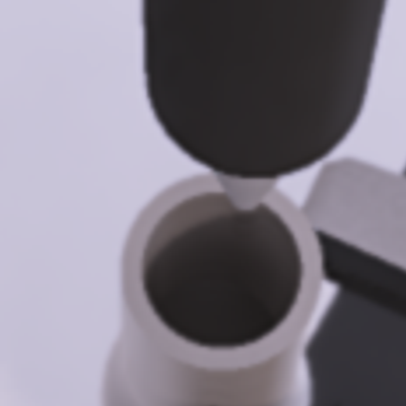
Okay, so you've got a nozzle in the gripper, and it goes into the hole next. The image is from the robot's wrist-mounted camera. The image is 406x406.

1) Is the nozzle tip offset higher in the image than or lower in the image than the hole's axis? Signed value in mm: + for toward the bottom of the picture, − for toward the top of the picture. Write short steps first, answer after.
Tip at (245, 195), hole at (221, 269)
Gap along the axis ≈ 6.0 mm
Pushed straight in, it lands at (242, 216)
Its miss has a component of 52.9 px toward the top of the picture
Scale that way ≈ 13.16 px/mm
Offset = 52.9 / 13.16 = 4.0 mm
Answer: -4.0
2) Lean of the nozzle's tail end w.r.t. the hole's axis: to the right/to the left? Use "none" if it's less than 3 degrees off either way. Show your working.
Tip at (245, 195)
30 mm back along its center line: (256, 69)
If it were straight, that would be at (264, 71)
The difference has a component of 8.0 px to the left
At about 16.09 px/mm, that's 8.0 / 16.09 = 0.5 mm
Its tail end leans asin(0.5 / 30) = 1° that way, so its tip points to the right
Answer: none
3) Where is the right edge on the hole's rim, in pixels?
(302, 269)
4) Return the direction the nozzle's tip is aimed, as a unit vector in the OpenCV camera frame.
[0.00, 0.34, 0.94]
